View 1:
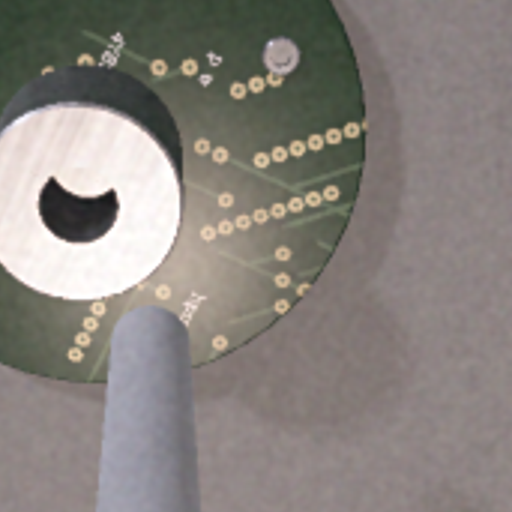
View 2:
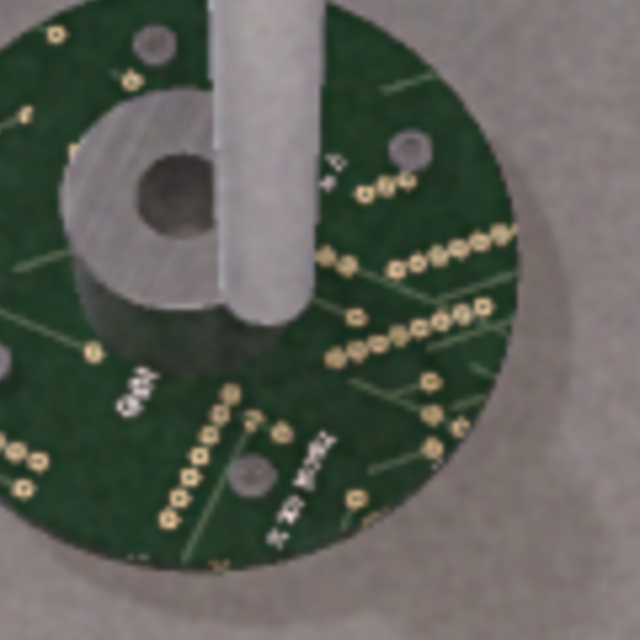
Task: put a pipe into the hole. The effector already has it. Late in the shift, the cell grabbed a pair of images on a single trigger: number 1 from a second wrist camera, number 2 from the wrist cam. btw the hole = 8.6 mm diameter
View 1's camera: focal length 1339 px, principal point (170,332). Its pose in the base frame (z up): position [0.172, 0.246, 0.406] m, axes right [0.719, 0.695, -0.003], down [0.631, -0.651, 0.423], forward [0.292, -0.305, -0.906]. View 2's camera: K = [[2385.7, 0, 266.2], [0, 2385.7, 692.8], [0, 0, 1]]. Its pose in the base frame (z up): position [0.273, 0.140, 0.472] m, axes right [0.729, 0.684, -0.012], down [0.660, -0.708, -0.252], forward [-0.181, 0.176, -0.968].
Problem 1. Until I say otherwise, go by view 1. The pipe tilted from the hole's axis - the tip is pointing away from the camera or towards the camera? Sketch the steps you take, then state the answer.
Tip at (150,342)
30 mm back along its center line: (149,471)
If it were straight, that would be at (144,496)
The difference has a component of 24.9 px towards the camera
At about 10.3 px/mm, that's 24.9 / 10.3 = 2.4 mm
Its rear end leans asin(2.4 / 30) = 5° that way, so its tip points away from the camera
Final answer: Away
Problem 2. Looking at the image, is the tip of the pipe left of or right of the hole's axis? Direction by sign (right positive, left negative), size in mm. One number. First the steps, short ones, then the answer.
Tip at (150,342), hole at (78,206)
Gap along the axis ≈ 7.8 mm
Pushed straight in, it lands at (151,312)
Its miss has a component of 83.8 px right
Scale that way ≈ 9.32 px/mm
Offset = 83.8 / 9.32 = 9.0 mm
Final answer: 9.0
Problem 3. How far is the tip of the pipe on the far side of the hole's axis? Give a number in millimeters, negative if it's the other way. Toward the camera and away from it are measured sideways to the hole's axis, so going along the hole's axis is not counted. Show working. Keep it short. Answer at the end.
View 1: tip at (150,342), hole at (78,206)
View 2: tip at (266,282), hole at (182,195)
Let g be the gap along the axis, d the offset away from view 1's camera, and s the offset to the right in view 1
s ≈ 9.0 mm
In view 1 it looks 12.4 mm out along the axis: 0.34 g + 0.94 d - 0.09 s = 12.4
In view 2 it looks -8.0 mm out along the axis: 0.45 g - 0.88 d - 0.18 s = -8.0
Solving: g = 7.8 mm, d = 11.2 mm
Final answer: 11.2
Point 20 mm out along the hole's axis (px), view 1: (64,279)
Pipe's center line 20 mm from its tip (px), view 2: (266,157)
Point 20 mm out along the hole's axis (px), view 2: (170,86)
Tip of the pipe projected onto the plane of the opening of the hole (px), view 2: (267,318)
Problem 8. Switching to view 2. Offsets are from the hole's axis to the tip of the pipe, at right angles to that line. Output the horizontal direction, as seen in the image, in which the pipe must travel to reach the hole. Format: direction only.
left
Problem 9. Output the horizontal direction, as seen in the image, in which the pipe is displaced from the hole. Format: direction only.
right
